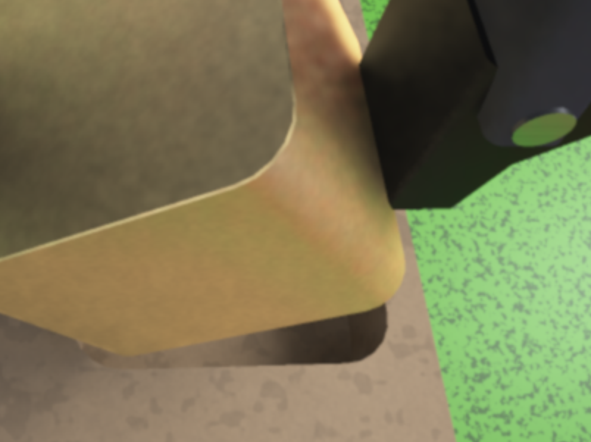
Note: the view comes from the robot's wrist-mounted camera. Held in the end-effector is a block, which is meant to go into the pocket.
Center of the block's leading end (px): x=228, y=188
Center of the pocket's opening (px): x=225, y=218
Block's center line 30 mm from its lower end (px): x=87, y=58
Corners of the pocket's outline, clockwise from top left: x=81, y=96, x=346, y=98, x=396, y=362, x=69, y=370
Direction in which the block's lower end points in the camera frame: [0.51, 0.39, 0.77]
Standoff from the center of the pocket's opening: 12.0 mm
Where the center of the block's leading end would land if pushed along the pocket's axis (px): x=218, y=225
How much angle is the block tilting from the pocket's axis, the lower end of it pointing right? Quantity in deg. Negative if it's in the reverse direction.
33
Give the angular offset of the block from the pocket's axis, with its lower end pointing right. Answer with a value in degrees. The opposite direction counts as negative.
33
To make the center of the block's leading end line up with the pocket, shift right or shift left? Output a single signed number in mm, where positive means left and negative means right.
-0.7
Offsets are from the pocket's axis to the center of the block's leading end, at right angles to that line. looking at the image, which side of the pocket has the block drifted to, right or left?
left
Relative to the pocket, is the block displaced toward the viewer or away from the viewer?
Toward the viewer
